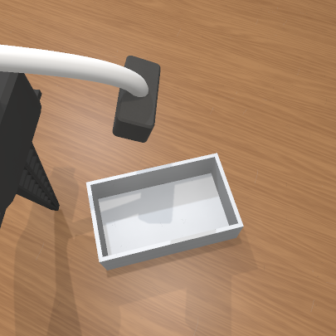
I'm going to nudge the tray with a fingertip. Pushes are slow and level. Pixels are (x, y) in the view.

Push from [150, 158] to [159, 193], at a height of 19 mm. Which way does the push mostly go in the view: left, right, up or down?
down

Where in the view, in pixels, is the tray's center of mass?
[163, 212]

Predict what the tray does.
It slides along with almost no turn.
